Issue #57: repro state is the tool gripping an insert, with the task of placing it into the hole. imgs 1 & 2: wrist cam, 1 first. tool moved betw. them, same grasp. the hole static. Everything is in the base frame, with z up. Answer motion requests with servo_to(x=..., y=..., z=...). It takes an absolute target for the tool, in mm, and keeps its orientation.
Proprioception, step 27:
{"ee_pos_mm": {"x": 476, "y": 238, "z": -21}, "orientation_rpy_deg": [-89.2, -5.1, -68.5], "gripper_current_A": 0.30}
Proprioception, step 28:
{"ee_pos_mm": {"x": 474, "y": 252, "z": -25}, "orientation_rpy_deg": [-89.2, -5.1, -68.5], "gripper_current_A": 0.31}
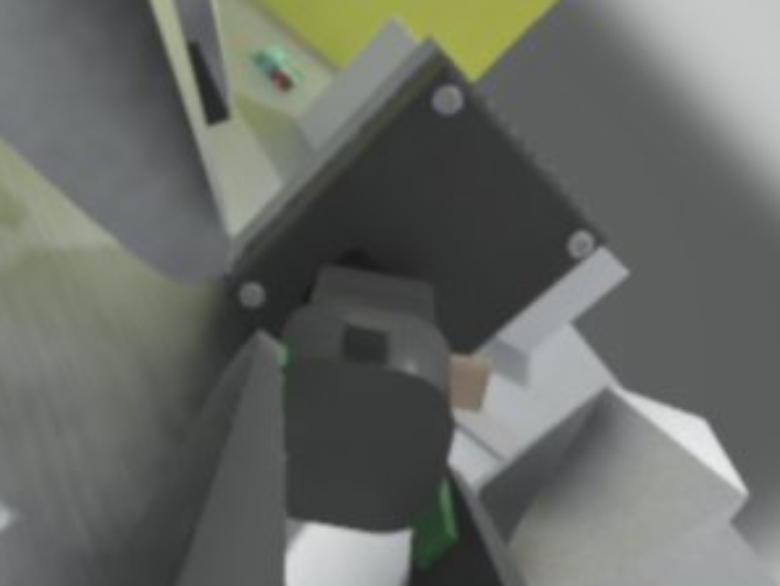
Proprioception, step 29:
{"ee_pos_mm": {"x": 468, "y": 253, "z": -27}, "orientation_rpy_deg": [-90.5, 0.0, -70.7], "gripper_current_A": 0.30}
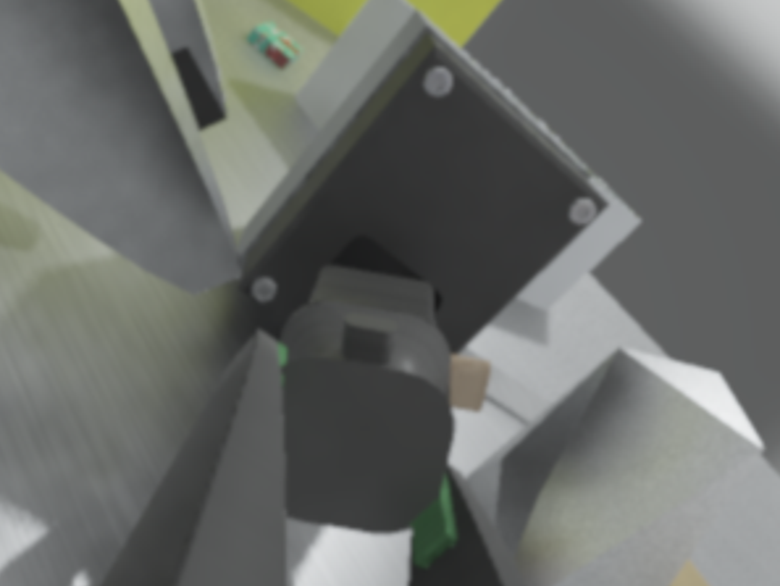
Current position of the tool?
{"x": 468, "y": 253, "z": -27}
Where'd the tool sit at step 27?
{"x": 476, "y": 238, "z": -21}
